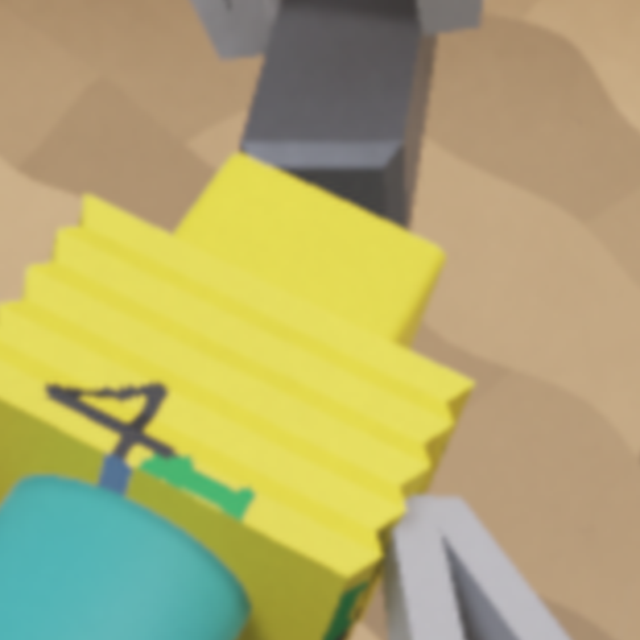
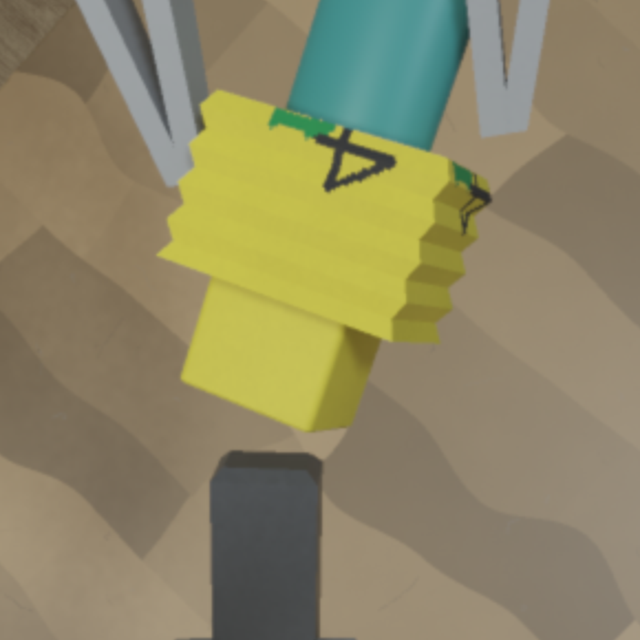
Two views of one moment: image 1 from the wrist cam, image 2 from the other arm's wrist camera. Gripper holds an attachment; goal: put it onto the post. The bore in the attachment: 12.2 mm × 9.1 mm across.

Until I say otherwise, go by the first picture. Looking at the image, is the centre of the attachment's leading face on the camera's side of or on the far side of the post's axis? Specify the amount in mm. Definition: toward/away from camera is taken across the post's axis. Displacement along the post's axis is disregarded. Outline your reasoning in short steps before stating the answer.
The first picture: leading end at (318, 263), post at (322, 203)
The second picture: leading end at (266, 404), post at (267, 459)
Let g be the gap along the axis, d the offset away from the first picture's camera, and s the offset to the right in the first picture
s ≈ 0.6 mm
In the first picture it looks 4.0 mm out along the axis: 0.51 g + 0.86 d = 4.0
In the second picture it looks 5.9 mm out along the axis: 0.95 g + 0.3 d + 0.11 s = 5.9
Solving: g = 5.7 mm, d = 1.2 mm
Answer: 1.2 mm to the far side
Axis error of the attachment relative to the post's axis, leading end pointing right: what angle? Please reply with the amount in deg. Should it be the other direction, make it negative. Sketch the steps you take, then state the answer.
Leading end at (318, 263)
30 mm back along its center line: (119, 567)
If it were straight, that would be at (261, 539)
The difference has a component of 135.3 px left
At about 17.46 px/mm, that's 135.3 / 17.46 = 7.7 mm
Its tail end leans asin(7.7 / 30) = 15° that way, so its leading end points right
Answer: 15
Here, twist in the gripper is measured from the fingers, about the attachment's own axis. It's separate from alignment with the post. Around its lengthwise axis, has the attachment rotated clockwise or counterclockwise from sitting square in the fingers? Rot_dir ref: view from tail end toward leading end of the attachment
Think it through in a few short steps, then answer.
Across its leading end, its midline runs from (214, 213) to (424, 314)
Square in the fingers, that would run from (211, 229) to (428, 298)
So it's rolled about 11° clockwise
Answer: clockwise
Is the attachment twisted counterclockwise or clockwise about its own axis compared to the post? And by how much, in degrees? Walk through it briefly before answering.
Across its leading end, its midline runs from (214, 213) to (424, 314)
Matched to the post, that would run from (212, 243) to (429, 284)
So it's rolled about 20° clockwise
Answer: 20° clockwise
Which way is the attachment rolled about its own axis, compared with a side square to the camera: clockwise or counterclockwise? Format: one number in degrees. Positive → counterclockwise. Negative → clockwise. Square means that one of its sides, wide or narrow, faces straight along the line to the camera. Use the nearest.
10
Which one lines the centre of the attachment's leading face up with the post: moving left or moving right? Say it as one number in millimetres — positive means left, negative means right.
0.6
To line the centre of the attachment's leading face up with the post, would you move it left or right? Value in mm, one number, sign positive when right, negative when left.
-0.6
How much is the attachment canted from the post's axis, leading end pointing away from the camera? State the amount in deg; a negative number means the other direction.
-11
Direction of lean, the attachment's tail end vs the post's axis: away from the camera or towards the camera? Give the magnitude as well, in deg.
11° away
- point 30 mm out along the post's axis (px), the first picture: (267, 458)
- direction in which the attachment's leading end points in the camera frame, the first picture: [0.47, -0.59, 0.66]
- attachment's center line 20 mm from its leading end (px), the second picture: (327, 219)
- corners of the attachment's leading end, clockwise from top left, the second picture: (176, 379), (229, 378), (353, 427), (308, 434)
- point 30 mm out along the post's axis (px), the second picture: (267, 168)
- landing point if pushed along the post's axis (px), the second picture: (266, 455)
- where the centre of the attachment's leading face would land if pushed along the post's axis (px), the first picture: (327, 220)
